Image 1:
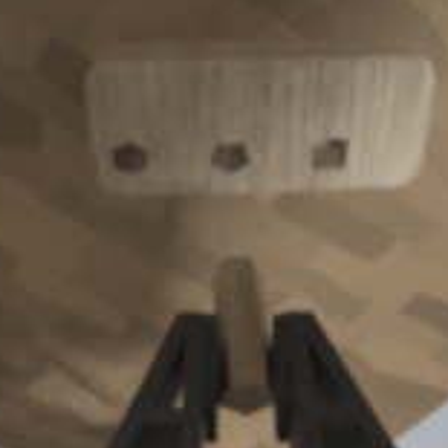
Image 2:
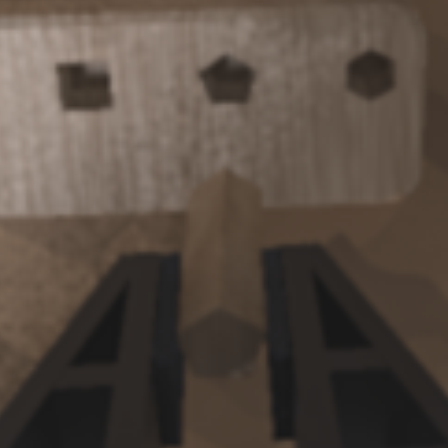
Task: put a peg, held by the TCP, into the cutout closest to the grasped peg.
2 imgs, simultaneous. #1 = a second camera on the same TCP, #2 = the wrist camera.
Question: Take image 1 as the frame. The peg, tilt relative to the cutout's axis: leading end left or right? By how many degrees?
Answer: 0°
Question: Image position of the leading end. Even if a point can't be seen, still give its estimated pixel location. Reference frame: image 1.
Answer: x=237, y=272
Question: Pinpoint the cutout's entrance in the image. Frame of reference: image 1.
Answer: x=230, y=157
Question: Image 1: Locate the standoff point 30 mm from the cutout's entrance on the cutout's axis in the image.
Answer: x=237, y=234
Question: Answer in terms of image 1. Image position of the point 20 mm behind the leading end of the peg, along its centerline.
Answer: x=243, y=345
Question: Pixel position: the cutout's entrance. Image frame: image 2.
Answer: x=228, y=81
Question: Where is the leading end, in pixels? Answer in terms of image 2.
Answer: x=227, y=200
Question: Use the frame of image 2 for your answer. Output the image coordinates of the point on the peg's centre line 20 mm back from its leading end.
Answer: x=224, y=281
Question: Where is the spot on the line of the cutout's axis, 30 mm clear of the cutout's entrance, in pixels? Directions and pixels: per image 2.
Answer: x=224, y=157
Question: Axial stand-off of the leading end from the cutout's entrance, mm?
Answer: 42.4 mm
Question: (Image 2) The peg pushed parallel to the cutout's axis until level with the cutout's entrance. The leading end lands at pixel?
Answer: x=232, y=83
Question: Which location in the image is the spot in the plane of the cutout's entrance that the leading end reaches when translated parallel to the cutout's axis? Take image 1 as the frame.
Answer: x=227, y=155
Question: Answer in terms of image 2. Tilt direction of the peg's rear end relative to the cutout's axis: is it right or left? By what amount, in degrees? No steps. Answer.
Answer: 0°
